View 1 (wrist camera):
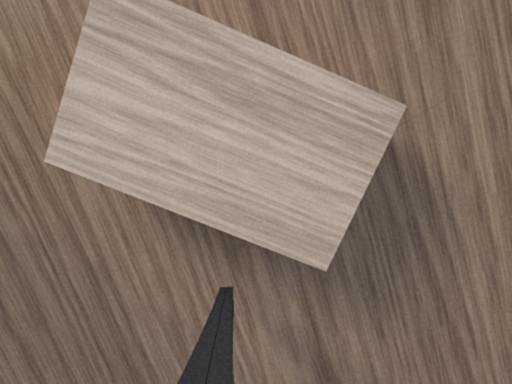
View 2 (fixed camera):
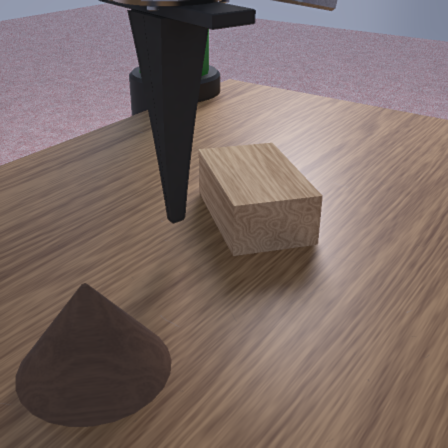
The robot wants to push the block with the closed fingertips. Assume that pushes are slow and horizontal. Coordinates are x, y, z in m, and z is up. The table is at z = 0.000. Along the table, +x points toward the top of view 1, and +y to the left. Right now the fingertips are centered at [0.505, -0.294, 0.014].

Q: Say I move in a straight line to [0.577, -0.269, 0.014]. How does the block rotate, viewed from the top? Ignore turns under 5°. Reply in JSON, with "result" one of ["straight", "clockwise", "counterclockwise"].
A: {"result": "clockwise"}

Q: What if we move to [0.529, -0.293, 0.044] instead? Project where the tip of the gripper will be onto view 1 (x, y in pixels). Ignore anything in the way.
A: [209, 265]

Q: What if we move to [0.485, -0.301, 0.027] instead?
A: [247, 375]
